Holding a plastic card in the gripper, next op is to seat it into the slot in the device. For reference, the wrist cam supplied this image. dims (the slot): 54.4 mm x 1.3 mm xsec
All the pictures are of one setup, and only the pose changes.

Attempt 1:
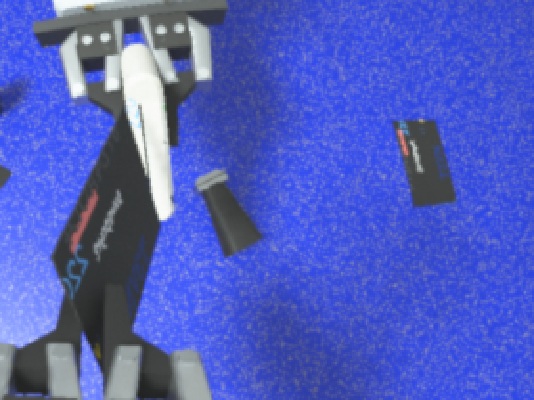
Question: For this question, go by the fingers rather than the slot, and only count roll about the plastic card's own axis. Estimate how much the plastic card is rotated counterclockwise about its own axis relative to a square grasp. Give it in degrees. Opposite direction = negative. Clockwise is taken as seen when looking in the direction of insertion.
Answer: 20.2
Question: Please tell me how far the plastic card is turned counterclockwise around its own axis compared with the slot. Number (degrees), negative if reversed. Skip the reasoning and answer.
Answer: 8.3

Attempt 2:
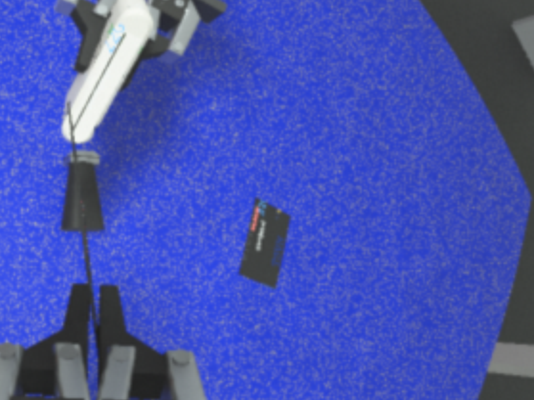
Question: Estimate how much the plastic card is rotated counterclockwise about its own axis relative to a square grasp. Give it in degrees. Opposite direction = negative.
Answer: 7.4
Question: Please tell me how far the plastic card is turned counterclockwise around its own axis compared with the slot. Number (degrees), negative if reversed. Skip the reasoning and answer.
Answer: 31.6

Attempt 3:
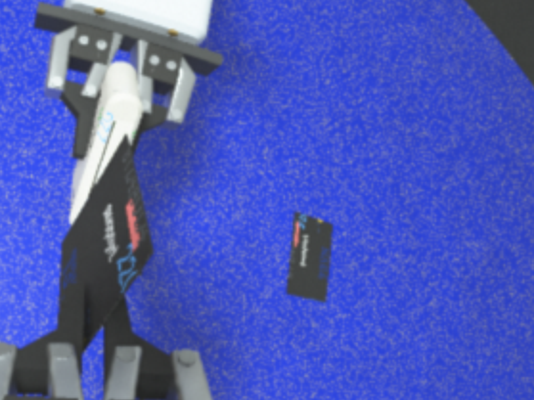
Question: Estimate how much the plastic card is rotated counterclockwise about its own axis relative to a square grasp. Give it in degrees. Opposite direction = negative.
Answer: -25.7
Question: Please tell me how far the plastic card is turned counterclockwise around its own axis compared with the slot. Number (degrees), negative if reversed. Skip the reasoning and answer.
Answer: -11.9
